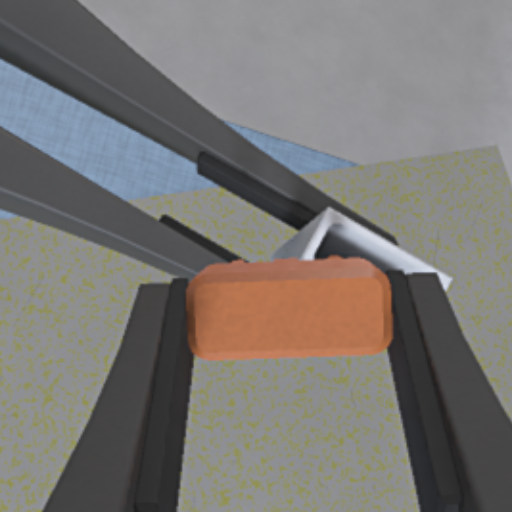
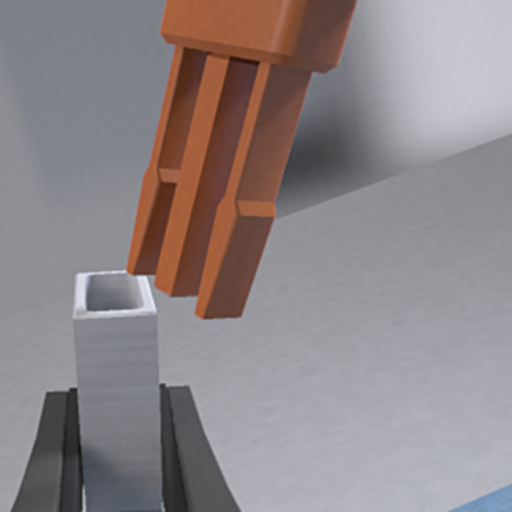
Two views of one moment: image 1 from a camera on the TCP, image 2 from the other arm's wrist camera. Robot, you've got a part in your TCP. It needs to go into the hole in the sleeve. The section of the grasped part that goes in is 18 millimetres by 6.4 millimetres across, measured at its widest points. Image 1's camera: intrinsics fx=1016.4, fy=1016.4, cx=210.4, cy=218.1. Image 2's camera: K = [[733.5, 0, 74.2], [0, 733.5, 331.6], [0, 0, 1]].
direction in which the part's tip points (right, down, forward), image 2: [-0.18, 0.91, 0.37]
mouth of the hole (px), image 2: (112, 290)
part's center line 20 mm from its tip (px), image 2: (221, 133)

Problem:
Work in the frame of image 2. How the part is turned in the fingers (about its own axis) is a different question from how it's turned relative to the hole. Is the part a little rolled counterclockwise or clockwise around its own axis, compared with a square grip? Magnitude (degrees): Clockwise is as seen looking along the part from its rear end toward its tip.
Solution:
0.0°

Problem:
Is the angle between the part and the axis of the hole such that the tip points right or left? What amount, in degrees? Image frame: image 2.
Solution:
14.3° left
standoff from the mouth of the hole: 2.5 mm
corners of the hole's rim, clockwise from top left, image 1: (333, 218), (441, 280), (418, 325), (309, 263)

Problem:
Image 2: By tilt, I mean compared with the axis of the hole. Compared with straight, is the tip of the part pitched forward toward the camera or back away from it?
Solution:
The tip is pitched back away from the camera.

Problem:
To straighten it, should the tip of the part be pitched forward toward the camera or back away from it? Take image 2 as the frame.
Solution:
The tip should be pitched forward toward the camera.

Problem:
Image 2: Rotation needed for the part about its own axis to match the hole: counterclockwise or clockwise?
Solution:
clockwise

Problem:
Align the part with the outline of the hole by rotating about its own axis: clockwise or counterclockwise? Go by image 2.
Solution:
clockwise
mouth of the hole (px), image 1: (375, 272)
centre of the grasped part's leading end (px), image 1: (286, 279)
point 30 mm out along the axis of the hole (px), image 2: (101, 67)
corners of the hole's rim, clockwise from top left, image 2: (84, 274), (136, 271), (145, 309), (83, 312)
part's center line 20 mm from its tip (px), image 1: (287, 292)

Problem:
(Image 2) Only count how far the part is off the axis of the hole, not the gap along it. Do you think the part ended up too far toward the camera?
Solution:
Yes

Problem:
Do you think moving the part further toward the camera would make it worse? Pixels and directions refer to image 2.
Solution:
Yes
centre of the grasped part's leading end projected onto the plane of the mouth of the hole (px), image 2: (181, 311)

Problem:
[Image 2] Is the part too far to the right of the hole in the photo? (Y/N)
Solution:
Y
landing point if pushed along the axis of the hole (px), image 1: (284, 281)
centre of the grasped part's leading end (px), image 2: (180, 293)
